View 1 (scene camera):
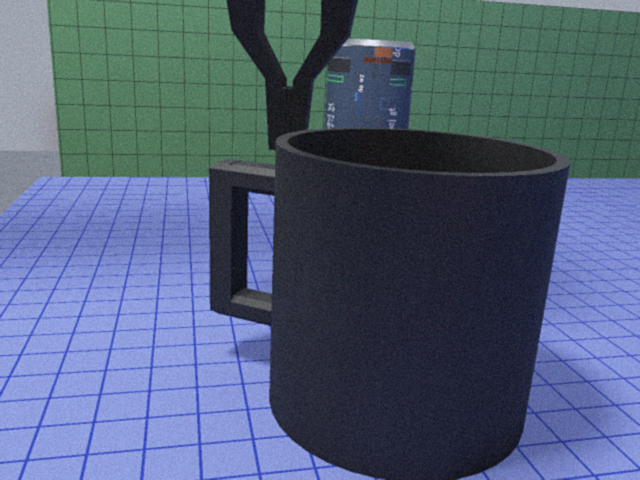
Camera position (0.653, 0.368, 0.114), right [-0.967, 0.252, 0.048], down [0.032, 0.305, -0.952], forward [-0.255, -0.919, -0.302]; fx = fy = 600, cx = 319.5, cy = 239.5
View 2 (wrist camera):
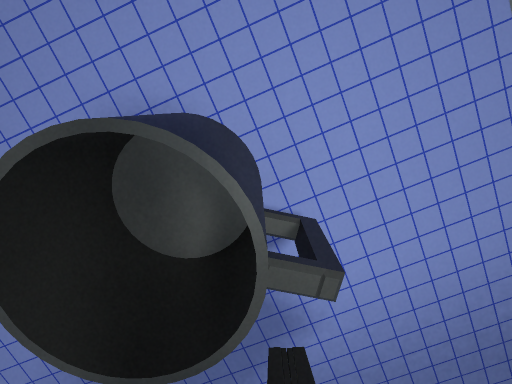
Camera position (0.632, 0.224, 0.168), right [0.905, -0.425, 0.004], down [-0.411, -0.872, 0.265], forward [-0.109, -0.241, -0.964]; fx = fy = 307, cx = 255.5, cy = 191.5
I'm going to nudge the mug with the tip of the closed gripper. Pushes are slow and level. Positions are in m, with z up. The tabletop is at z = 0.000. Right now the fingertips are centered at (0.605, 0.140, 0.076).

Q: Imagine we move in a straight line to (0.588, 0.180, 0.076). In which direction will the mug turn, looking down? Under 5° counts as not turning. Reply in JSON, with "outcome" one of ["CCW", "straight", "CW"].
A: {"outcome": "straight"}

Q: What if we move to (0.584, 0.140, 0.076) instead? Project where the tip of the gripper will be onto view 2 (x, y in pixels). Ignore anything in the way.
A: (234, 378)
